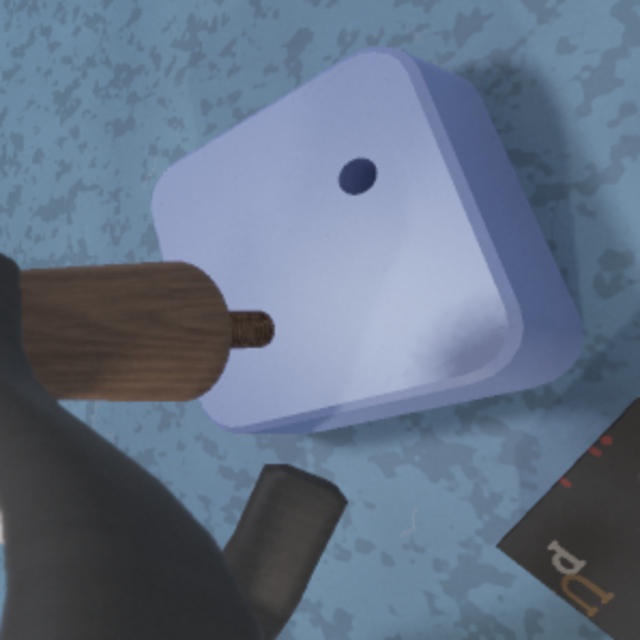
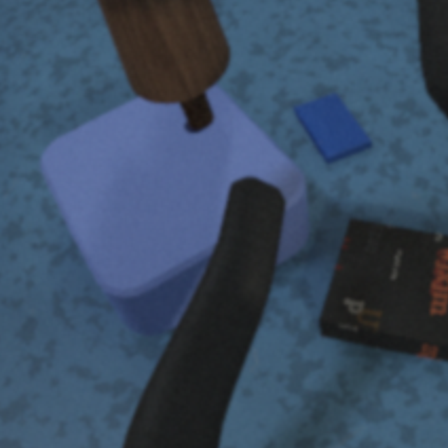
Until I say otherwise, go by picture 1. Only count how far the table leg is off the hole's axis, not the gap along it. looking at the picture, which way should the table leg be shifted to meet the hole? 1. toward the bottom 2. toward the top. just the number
2

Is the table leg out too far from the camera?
No

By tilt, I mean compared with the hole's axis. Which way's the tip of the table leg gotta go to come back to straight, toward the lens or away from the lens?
Away

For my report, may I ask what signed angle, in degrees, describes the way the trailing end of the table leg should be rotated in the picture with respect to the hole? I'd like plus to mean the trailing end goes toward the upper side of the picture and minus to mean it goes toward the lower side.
+6°
